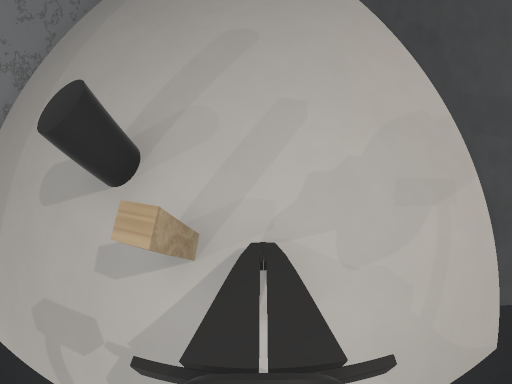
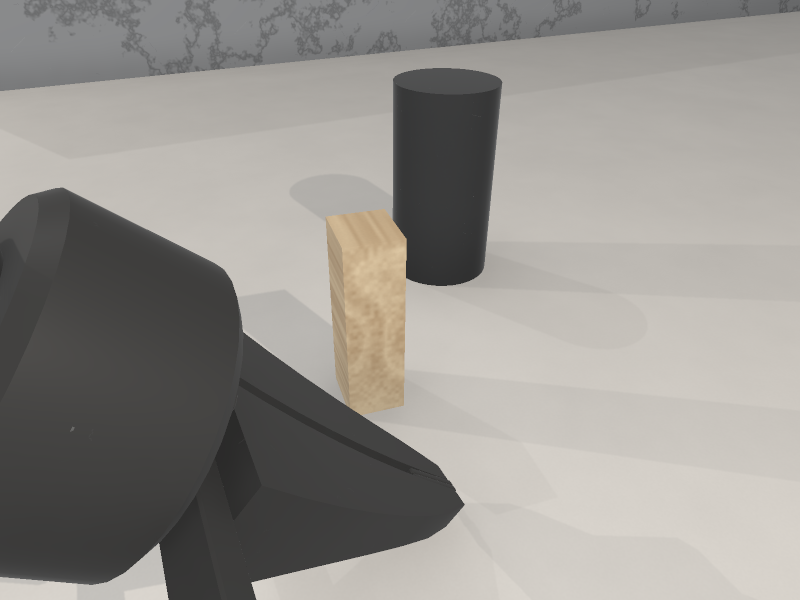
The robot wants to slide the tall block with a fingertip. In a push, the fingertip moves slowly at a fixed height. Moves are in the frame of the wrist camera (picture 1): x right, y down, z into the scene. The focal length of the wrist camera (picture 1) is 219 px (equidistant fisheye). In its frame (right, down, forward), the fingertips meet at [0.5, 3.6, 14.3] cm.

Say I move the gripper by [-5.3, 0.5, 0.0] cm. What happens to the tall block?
It slides, and turns clockwise by about 45° (seen from above).
